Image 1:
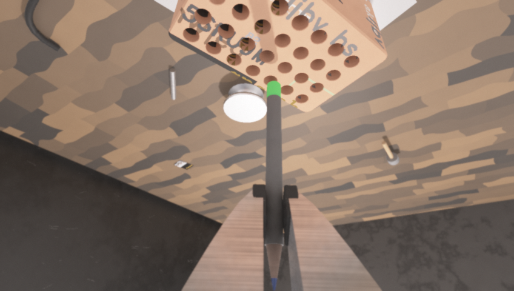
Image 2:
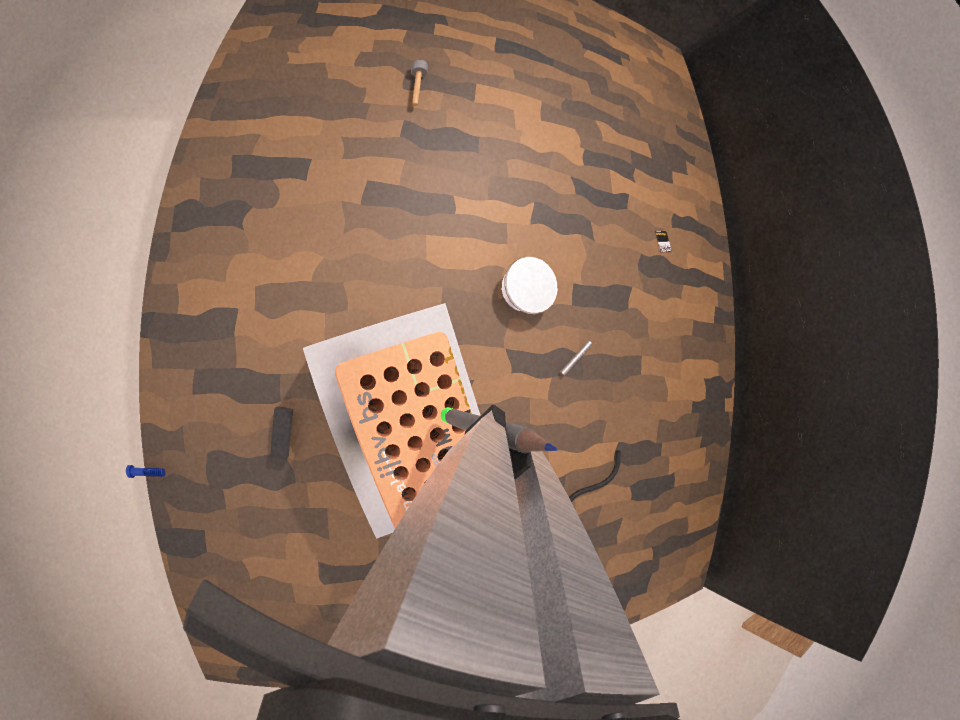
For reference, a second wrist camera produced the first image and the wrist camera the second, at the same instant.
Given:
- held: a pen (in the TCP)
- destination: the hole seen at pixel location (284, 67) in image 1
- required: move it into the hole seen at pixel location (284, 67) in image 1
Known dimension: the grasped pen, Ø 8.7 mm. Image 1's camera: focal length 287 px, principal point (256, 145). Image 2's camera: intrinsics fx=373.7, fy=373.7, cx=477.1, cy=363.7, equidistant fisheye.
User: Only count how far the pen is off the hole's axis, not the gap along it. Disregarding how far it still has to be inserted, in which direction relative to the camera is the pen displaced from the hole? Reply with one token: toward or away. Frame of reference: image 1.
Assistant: away

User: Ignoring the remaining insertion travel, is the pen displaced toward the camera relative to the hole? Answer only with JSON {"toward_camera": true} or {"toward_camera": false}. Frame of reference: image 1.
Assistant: {"toward_camera": false}

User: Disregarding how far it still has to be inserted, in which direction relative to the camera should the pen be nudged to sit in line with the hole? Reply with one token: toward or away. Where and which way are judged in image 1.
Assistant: toward

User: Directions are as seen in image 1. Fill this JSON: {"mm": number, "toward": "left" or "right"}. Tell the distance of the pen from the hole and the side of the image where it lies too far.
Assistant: {"mm": 7.0, "toward": "left"}

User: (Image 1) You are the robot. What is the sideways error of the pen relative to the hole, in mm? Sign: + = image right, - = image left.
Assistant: -7.0 mm

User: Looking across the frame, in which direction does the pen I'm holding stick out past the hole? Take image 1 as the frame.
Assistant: To the left.

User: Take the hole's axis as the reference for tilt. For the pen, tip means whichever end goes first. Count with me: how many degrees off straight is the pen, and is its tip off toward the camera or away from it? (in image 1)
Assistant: 2.8 degrees, toward the camera.

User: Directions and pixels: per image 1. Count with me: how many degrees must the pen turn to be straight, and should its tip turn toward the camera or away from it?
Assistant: 2.8 degrees, away from the camera.
